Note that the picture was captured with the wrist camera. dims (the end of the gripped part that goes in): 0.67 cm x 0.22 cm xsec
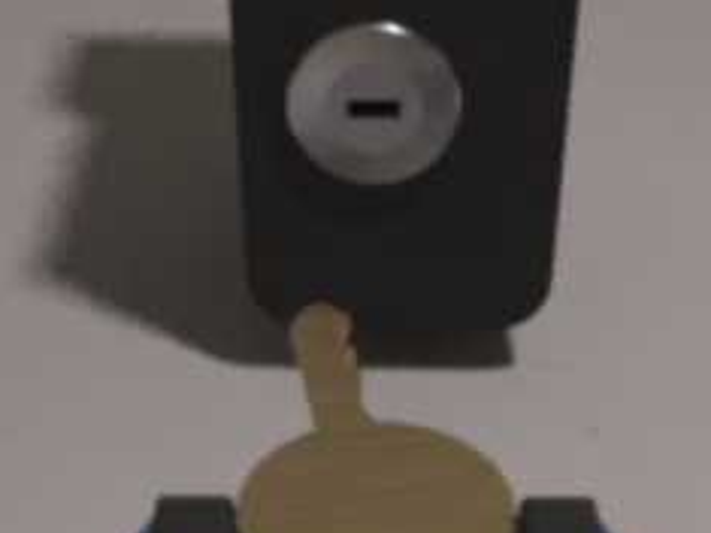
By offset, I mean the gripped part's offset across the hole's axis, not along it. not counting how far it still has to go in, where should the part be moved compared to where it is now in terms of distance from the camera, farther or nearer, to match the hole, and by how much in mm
nearer, 8 mm
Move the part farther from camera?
No
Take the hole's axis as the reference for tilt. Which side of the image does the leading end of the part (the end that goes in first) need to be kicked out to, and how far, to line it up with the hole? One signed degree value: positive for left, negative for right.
-11.1°
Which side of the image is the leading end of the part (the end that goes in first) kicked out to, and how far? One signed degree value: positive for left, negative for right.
11.1°
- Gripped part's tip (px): (316, 313)
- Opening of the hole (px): (373, 109)
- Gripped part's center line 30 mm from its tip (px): (365, 480)
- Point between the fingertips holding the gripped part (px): (377, 522)
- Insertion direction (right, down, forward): [-0.03, -0.66, 0.75]
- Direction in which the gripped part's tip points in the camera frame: [-0.22, -0.65, 0.73]
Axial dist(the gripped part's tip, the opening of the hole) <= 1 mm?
No
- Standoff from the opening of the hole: 35 mm
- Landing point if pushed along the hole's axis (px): (325, 163)
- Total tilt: 11.2°
